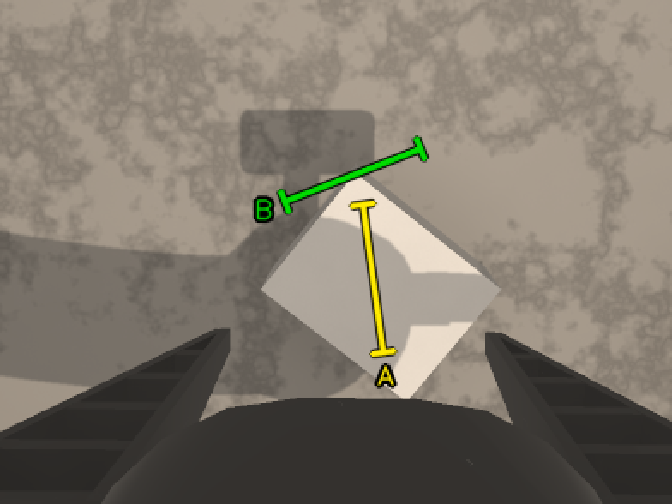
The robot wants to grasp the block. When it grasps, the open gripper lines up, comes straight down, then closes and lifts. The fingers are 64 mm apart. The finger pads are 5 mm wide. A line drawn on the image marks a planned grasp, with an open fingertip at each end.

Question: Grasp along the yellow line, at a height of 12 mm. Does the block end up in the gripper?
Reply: No.
